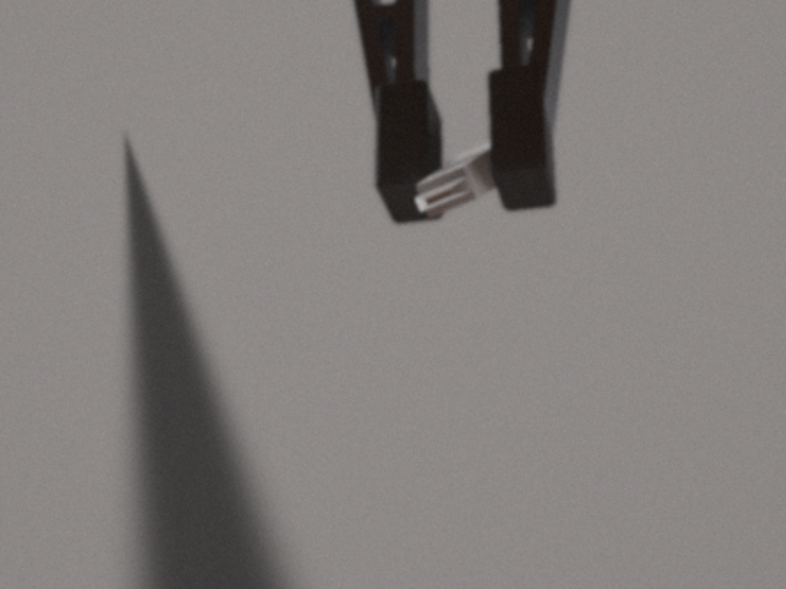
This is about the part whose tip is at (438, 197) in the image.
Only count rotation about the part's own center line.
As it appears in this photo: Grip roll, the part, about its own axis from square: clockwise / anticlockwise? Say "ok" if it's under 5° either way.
Anticlockwise
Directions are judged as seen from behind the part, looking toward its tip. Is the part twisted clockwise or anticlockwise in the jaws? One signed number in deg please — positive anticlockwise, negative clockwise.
-16
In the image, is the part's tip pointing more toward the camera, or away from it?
Toward
